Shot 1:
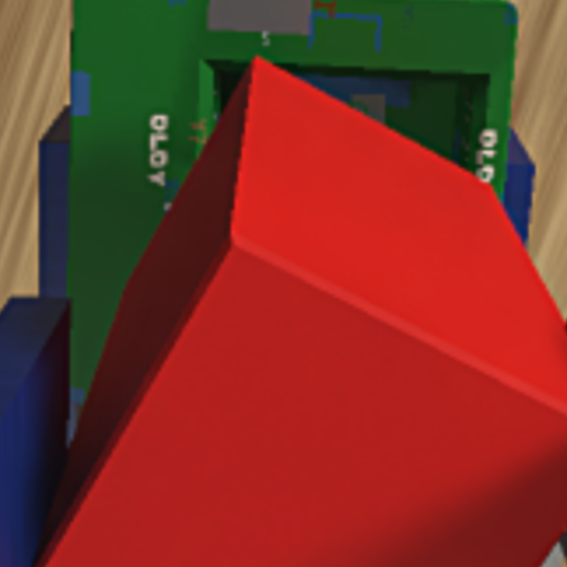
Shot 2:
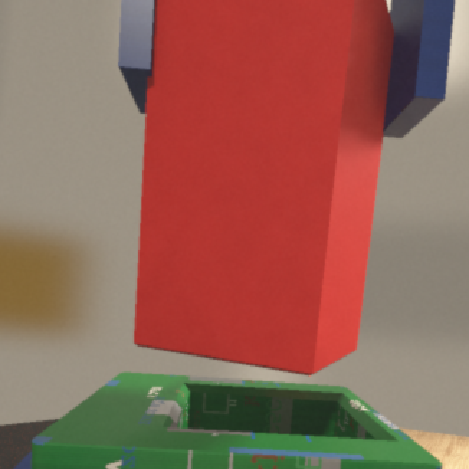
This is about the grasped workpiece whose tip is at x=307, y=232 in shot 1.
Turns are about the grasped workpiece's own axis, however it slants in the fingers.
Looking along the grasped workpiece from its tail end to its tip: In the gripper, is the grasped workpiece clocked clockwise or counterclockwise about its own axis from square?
clockwise
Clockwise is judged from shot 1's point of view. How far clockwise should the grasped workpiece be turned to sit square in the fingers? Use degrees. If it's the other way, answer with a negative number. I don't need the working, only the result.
-26
